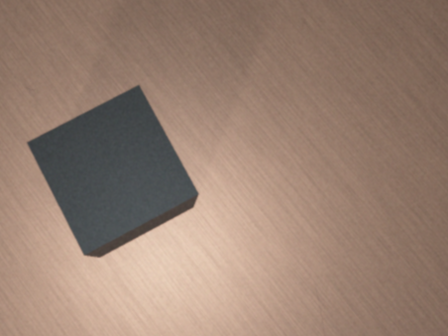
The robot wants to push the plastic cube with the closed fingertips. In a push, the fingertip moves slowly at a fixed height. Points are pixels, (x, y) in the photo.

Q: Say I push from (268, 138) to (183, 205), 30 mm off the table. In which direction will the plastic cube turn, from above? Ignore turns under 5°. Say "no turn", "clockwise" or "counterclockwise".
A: clockwise
